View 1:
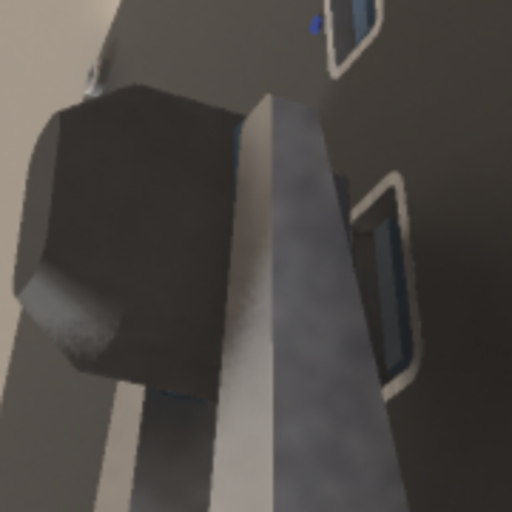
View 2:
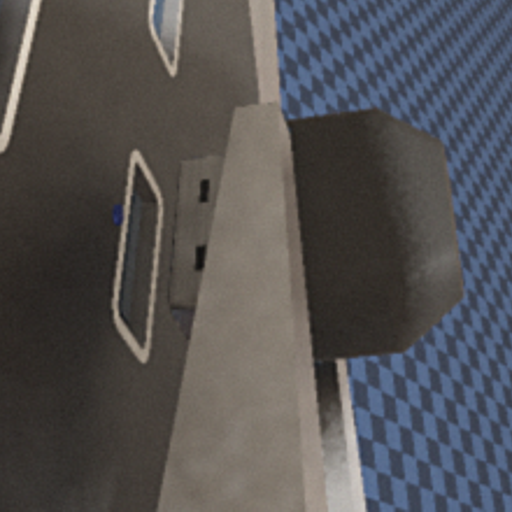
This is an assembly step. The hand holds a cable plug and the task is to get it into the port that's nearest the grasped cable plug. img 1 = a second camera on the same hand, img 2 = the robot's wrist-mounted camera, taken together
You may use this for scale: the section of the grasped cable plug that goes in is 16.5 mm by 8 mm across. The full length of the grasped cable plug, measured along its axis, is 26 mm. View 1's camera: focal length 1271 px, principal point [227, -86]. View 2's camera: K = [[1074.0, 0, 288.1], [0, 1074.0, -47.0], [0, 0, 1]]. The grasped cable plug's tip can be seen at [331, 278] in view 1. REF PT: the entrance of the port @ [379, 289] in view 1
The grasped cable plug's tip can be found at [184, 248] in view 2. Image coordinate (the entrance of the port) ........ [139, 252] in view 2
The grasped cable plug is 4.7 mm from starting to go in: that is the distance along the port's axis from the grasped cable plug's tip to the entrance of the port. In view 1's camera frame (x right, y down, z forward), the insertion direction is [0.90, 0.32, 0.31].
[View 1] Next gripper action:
It's lined up and straight, so guide it straight in.

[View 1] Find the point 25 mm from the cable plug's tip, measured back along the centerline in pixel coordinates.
[52, 205]

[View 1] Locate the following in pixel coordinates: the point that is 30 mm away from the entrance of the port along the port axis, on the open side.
[48, 202]

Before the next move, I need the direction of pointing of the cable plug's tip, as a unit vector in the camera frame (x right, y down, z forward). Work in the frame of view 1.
[0.90, 0.32, 0.31]

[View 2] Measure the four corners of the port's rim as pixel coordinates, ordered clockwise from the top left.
[135, 157], [159, 202], [144, 354], [115, 313]

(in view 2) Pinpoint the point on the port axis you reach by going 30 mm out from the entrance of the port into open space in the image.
[442, 217]

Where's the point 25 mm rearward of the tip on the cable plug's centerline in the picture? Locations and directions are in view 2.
[439, 218]

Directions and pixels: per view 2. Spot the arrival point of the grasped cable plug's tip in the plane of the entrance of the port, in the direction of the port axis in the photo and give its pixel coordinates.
[139, 253]

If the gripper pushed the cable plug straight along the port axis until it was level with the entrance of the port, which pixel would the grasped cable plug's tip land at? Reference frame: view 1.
[379, 290]

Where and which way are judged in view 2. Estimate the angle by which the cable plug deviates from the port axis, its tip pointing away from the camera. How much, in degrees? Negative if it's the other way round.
0.1

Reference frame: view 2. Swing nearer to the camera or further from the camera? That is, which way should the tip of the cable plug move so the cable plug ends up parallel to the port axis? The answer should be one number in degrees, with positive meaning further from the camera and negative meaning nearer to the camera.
-0.1
